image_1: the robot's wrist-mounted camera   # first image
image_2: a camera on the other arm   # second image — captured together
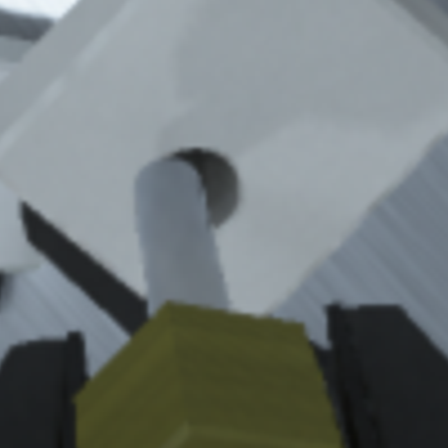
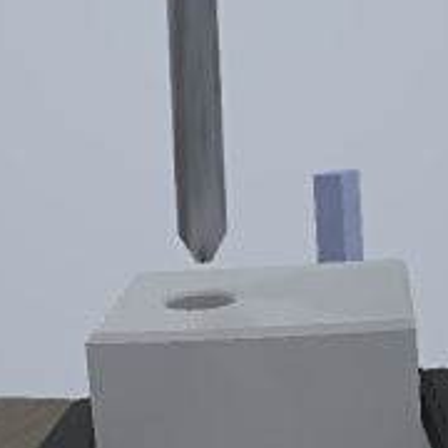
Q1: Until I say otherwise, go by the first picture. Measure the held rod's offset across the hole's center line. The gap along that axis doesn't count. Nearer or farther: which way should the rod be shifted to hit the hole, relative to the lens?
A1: Farther
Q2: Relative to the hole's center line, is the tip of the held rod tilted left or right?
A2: left
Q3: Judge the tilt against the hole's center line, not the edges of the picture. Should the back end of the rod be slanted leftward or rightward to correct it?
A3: It should be slanted leftward.
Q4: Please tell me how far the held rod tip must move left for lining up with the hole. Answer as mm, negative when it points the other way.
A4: -2.2
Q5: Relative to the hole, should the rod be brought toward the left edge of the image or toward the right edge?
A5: It should be brought toward the right edge.
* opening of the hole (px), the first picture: (195, 193)
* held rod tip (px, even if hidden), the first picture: (165, 177)
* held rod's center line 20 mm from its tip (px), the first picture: (181, 267)
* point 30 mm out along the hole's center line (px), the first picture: (211, 341)
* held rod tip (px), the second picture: (203, 261)
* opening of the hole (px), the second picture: (199, 299)
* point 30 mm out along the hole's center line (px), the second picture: (177, 19)
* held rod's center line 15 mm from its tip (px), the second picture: (197, 125)
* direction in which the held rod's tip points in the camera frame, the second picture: [0.04, 1.00, 0.00]
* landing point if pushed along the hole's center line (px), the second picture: (206, 291)
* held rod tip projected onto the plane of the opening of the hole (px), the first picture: (164, 163)
